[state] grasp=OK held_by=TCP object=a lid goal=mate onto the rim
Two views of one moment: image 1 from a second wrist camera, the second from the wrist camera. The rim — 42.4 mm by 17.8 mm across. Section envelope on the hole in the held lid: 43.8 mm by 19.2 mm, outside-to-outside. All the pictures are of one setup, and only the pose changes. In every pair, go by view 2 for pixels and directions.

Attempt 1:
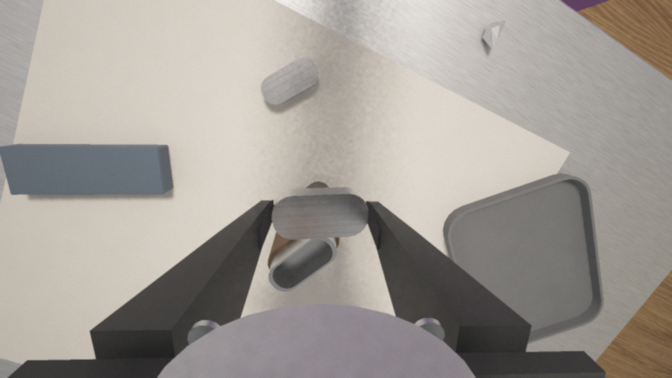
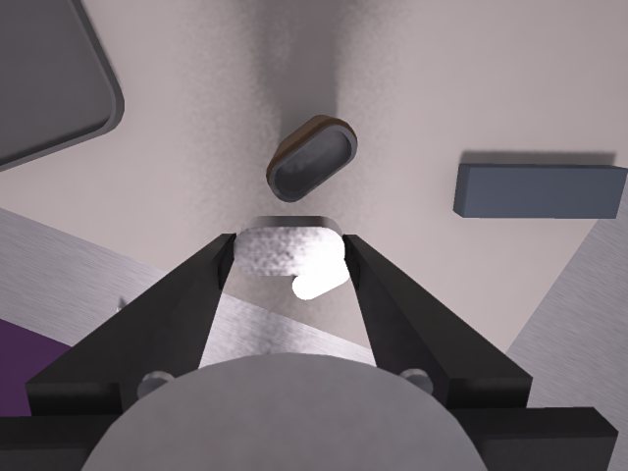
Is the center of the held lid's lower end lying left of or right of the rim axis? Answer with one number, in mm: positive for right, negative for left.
-9.8
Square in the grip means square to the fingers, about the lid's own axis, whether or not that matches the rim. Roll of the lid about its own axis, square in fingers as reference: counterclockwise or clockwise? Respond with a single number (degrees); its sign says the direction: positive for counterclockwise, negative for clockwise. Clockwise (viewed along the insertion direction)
+2
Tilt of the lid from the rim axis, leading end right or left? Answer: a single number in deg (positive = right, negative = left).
+3
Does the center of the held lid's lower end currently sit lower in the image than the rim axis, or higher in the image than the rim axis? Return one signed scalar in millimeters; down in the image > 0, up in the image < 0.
+33.0

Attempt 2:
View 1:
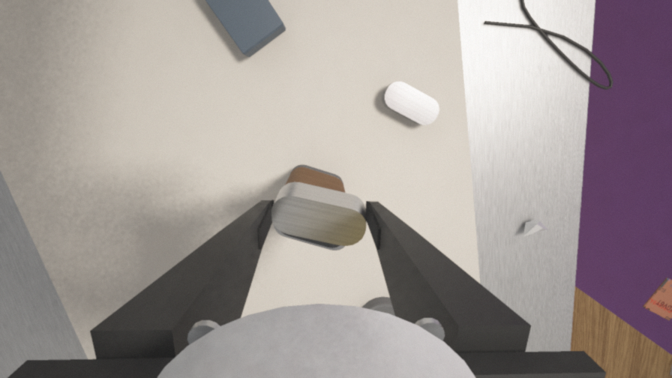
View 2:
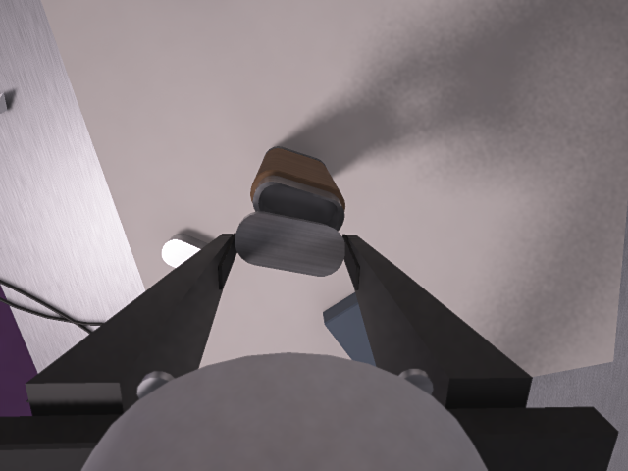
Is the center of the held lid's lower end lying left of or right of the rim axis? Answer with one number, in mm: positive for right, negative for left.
-5.6
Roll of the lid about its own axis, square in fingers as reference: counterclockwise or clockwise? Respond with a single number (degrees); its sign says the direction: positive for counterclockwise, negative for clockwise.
-11
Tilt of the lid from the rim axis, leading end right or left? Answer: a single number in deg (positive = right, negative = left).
-5
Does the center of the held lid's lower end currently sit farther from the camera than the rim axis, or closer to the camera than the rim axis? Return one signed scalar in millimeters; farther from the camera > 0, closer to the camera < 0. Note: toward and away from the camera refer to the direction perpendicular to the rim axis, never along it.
+13.6

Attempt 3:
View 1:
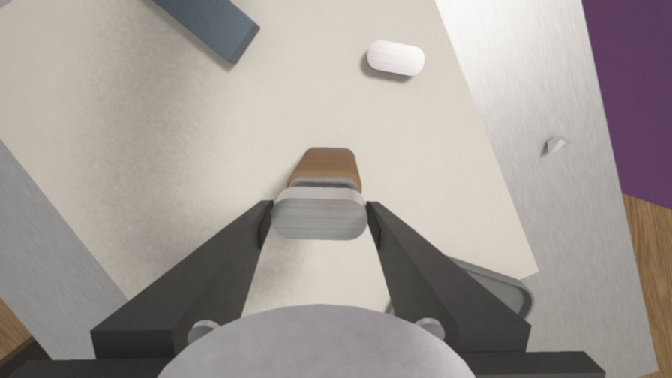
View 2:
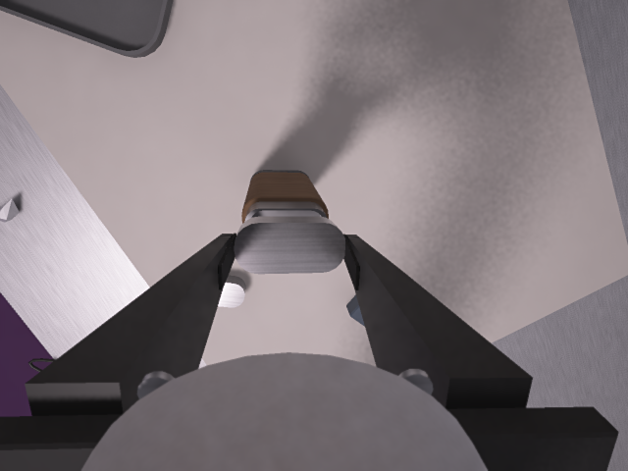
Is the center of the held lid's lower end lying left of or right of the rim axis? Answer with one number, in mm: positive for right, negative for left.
-0.2
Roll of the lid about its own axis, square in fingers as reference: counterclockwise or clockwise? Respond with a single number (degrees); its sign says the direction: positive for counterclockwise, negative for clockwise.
0
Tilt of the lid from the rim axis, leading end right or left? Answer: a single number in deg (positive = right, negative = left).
-1
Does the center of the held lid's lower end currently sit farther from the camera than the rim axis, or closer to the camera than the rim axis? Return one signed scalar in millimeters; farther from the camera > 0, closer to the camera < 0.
+0.4

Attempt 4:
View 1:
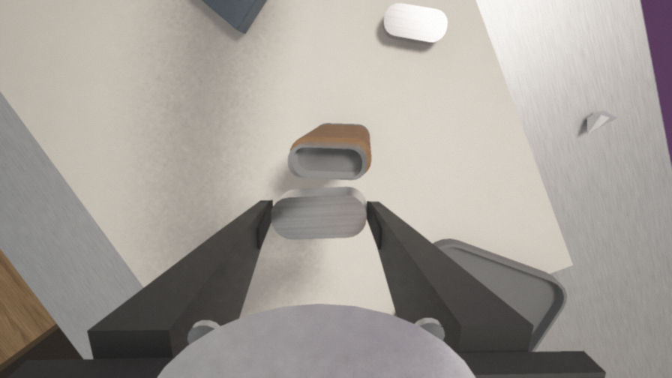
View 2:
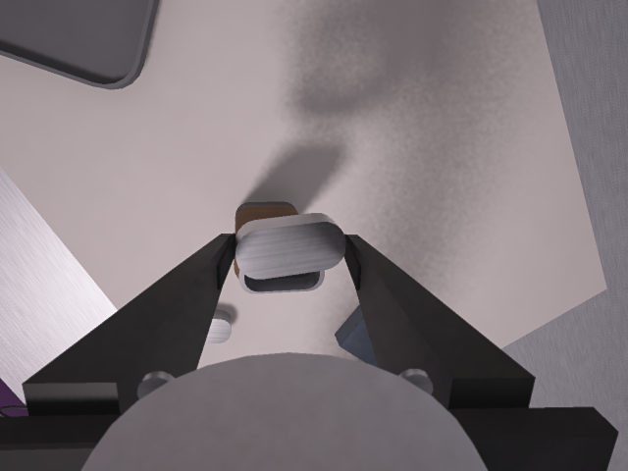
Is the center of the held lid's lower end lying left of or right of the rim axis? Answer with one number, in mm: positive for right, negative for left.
+7.4
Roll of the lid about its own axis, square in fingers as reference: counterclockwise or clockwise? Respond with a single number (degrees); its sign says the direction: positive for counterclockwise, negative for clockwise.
+6
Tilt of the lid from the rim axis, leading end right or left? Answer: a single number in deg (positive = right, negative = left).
-1
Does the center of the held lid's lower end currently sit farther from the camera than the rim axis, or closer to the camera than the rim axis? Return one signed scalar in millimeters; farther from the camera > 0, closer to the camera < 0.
-20.8

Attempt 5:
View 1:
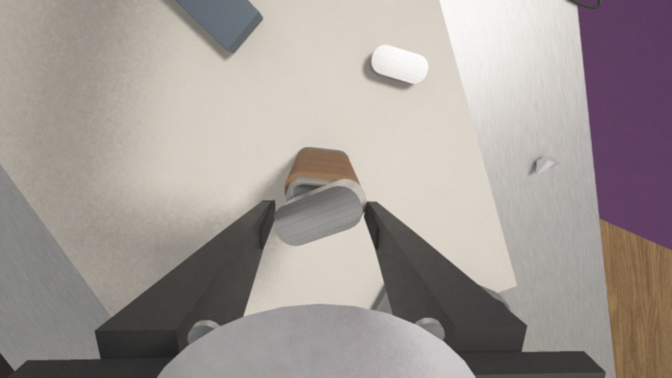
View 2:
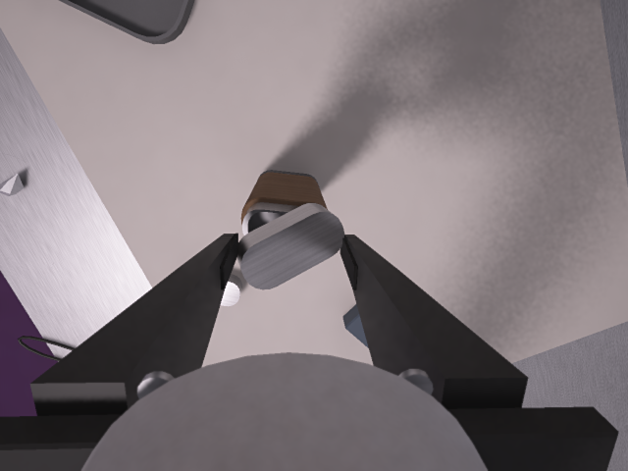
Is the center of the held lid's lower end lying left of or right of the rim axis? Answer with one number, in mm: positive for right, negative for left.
-0.1
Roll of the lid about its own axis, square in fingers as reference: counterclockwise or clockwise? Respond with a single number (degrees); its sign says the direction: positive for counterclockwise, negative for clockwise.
+25
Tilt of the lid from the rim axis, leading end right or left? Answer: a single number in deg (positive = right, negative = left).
-15
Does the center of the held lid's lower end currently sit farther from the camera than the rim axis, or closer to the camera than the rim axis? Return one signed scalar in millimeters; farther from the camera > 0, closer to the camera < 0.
0.0

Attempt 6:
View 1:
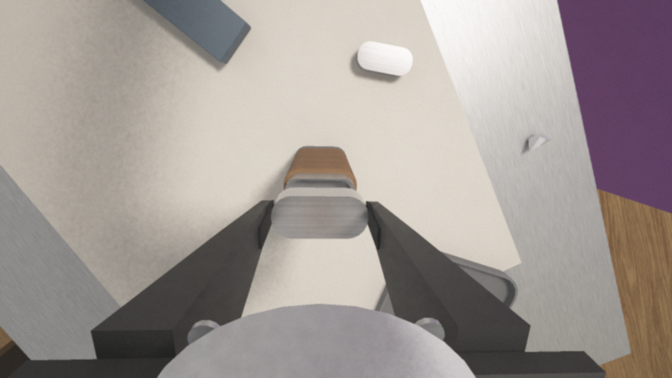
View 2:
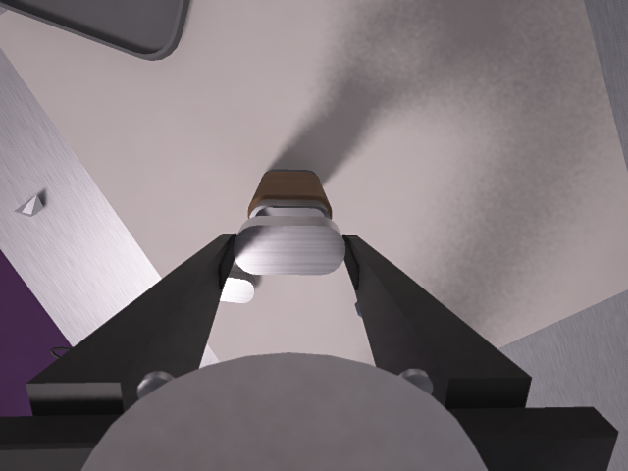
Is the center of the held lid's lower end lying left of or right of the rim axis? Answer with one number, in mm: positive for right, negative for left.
0.0
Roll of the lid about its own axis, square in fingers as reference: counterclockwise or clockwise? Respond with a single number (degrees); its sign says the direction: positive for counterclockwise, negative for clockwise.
0
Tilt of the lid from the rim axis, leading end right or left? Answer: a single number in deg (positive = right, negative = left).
0
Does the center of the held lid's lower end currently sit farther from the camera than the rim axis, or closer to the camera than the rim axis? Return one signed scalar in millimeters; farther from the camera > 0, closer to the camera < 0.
0.0
